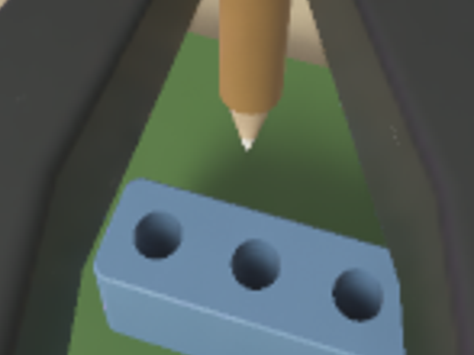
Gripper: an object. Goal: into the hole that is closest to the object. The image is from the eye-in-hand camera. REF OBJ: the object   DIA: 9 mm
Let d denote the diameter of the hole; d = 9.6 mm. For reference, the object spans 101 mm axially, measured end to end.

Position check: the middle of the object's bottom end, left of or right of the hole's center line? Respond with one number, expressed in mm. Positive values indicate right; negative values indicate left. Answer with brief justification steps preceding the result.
Leading end at (247,146), hole at (256,264)
Gap along the axis ≈ 43.7 mm
Pushed straight in, it lands at (242,261)
Its miss has a component of 14.0 px left
Scale that way ≈ 5.22 px/mm
Offset = 14.0 / 5.22 = 2.7 mm
Answer: -2.7
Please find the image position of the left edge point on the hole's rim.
(231,262)
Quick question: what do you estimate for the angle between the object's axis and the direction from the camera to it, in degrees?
28
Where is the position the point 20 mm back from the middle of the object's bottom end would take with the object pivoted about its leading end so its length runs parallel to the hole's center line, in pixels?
(251,73)
